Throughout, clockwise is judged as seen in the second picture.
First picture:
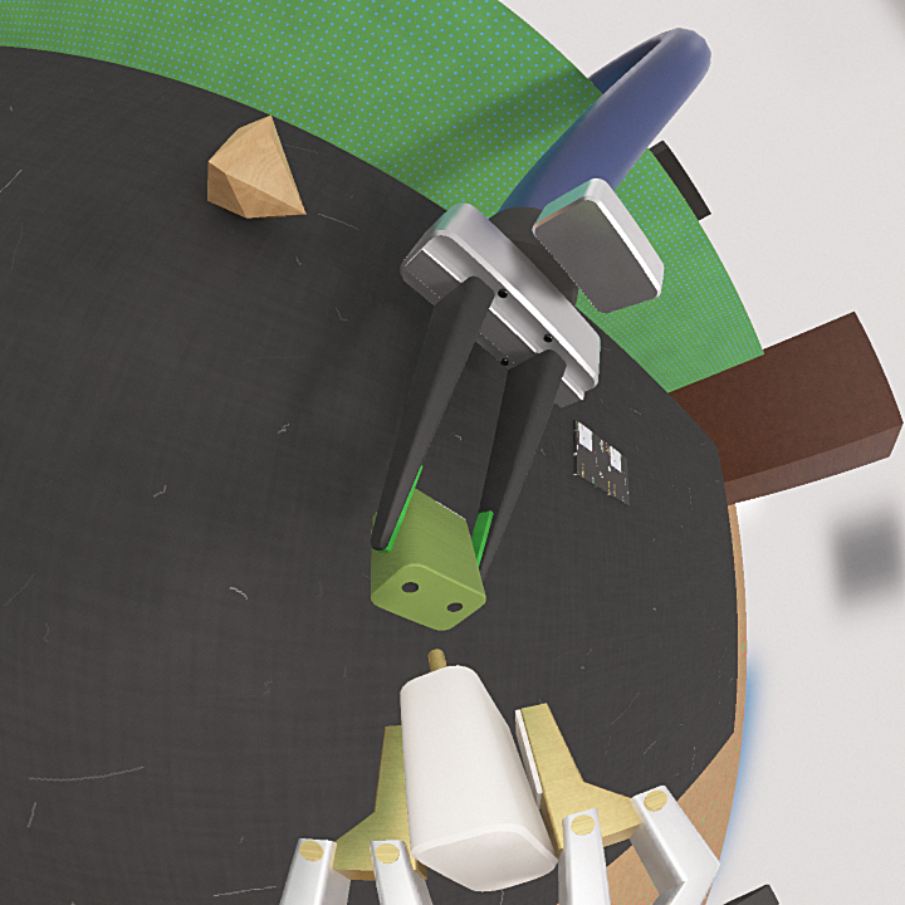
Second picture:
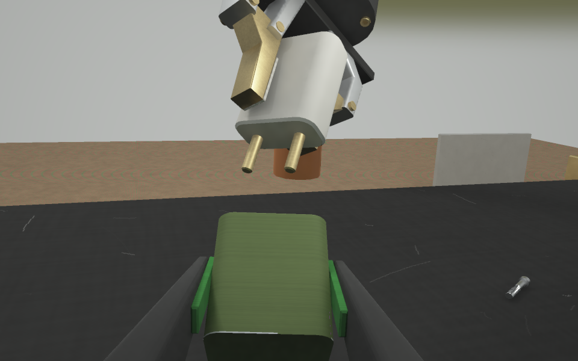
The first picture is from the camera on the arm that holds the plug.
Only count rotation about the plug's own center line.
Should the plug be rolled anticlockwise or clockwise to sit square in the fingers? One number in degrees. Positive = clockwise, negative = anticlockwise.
-16

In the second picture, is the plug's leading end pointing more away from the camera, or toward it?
Toward

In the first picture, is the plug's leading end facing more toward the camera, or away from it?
Away
